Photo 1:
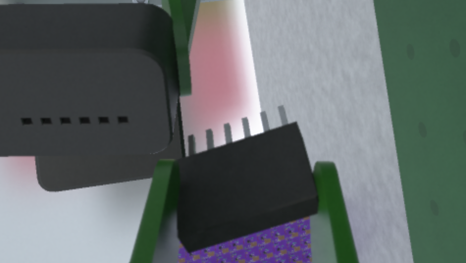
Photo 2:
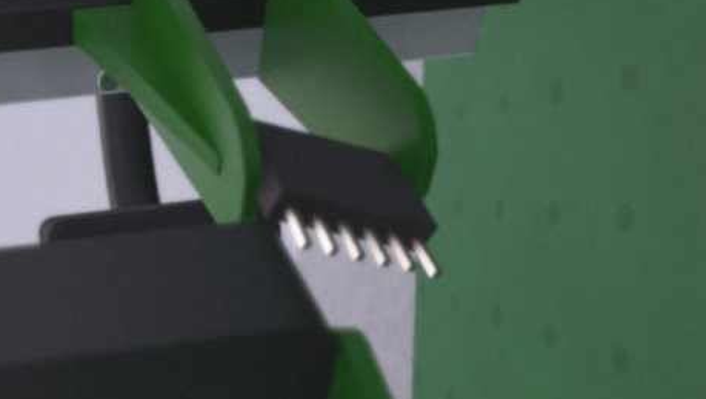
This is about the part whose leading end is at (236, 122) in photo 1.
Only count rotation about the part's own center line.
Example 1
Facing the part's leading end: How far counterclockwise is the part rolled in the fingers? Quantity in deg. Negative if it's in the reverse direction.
-19
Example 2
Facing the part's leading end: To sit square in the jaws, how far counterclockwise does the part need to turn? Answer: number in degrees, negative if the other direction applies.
19
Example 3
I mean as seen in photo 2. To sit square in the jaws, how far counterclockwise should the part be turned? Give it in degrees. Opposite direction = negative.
19
